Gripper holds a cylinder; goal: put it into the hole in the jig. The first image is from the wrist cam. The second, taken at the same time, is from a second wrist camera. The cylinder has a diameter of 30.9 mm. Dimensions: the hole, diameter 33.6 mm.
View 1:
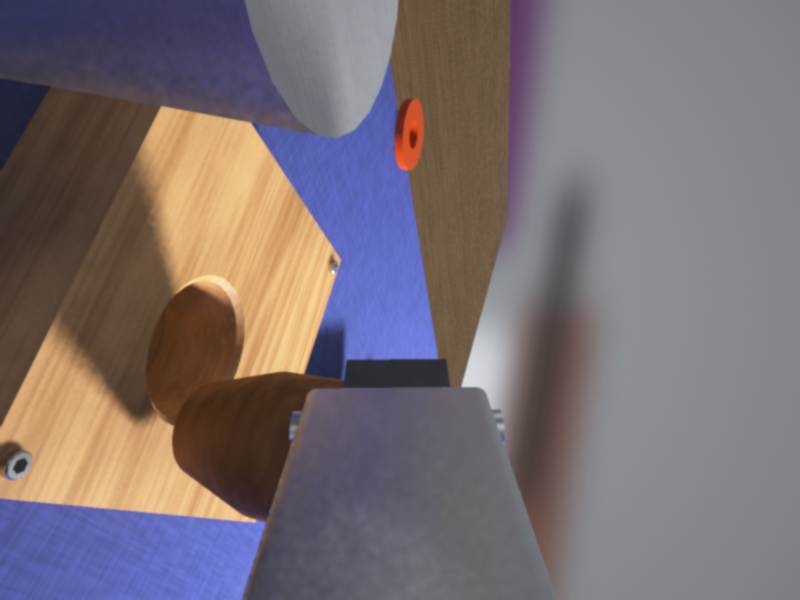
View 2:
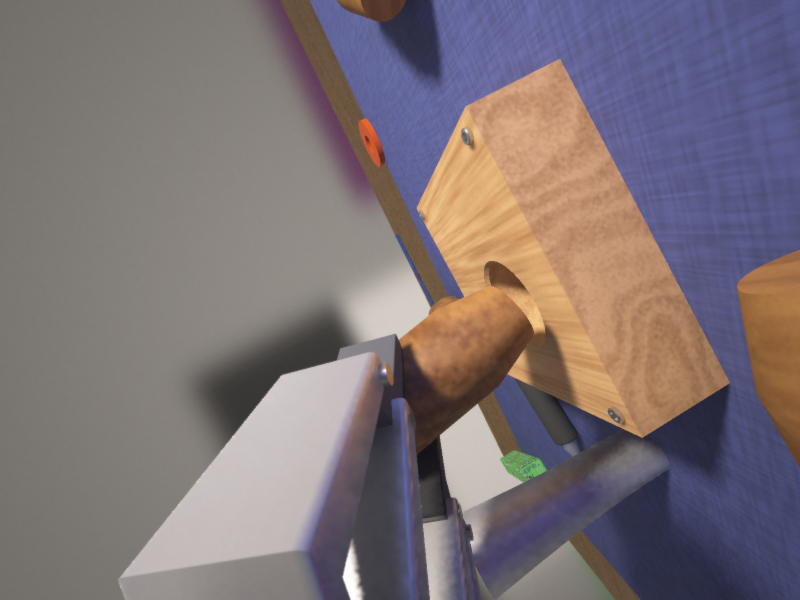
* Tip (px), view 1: (208, 428)
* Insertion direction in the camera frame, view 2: [0.87, -0.48, 0.08]
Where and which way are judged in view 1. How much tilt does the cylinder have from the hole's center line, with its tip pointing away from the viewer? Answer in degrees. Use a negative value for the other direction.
10
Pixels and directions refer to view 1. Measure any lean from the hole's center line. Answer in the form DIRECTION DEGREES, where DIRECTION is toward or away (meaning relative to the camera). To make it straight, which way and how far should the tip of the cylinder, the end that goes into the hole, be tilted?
toward 10
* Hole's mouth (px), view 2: (511, 303)
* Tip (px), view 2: (509, 311)
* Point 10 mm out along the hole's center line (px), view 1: (237, 358)
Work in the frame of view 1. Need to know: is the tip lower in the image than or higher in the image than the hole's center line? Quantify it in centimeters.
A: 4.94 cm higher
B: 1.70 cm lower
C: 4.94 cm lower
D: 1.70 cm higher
B
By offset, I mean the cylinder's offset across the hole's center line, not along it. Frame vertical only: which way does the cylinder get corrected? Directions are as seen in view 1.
Toward the top
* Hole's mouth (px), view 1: (201, 350)
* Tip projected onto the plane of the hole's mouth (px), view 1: (177, 420)
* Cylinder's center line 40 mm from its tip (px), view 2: (413, 389)
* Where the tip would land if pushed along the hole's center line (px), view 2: (531, 299)
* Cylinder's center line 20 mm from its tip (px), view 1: (279, 444)
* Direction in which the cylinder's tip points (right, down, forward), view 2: [0.78, -0.62, 0.06]
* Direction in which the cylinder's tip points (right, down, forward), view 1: [-0.90, -0.07, 0.43]
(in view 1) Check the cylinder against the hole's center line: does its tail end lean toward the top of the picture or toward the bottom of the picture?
Up
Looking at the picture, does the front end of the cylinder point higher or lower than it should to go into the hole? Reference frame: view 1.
lower
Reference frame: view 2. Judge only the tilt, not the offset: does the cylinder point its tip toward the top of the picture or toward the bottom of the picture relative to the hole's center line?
Up
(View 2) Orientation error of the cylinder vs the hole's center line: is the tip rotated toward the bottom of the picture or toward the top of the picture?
Up
